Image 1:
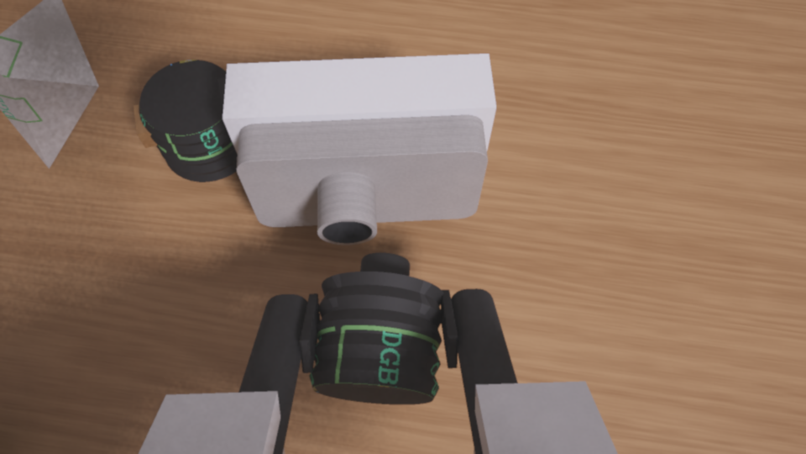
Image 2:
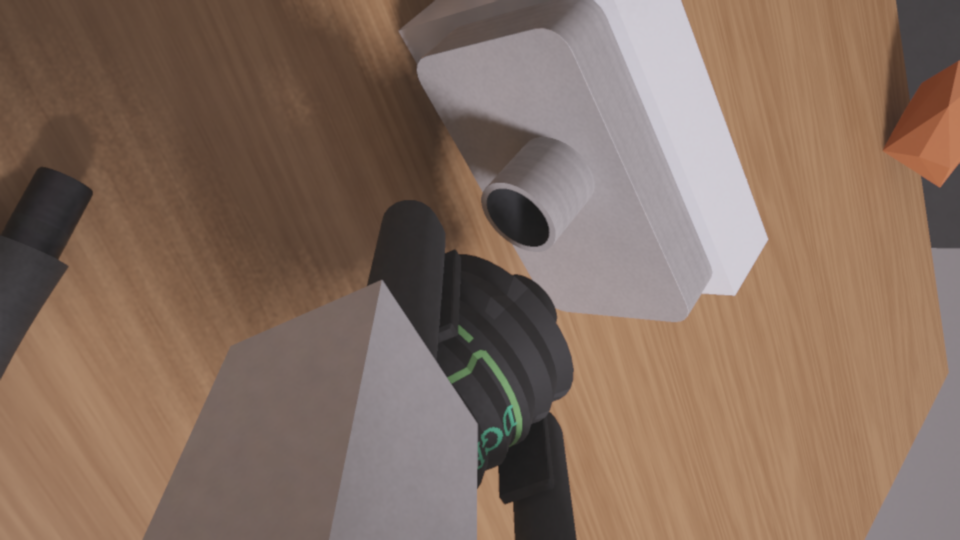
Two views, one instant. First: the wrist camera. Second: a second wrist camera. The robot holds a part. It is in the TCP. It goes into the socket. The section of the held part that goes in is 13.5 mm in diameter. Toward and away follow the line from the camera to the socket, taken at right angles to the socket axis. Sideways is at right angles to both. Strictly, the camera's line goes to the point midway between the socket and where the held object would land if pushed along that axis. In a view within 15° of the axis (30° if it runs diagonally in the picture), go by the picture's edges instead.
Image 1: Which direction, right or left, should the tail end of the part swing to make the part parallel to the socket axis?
Right
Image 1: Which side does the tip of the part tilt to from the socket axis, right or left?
Right
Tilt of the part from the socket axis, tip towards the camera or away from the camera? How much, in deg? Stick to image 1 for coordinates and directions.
Towards, 3.4 degrees
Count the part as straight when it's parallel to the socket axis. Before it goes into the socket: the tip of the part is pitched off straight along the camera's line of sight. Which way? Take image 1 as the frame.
Toward the lens
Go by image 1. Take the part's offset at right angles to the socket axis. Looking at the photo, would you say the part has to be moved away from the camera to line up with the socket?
Yes
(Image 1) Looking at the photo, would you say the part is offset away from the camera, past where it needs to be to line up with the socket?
No
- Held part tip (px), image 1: (386, 261)
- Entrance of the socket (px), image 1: (347, 232)
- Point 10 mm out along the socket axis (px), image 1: (347, 264)
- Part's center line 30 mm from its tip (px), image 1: (375, 370)
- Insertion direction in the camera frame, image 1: [-0.05, -0.90, 0.44]
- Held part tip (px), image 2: (529, 302)
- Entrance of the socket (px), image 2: (517, 218)
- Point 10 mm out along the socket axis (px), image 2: (489, 251)
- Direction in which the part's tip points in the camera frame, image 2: [0.65, -0.55, 0.52]
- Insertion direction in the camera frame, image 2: [0.56, -0.66, 0.50]
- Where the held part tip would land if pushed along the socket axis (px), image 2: (562, 261)
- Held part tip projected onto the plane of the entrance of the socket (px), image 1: (384, 222)
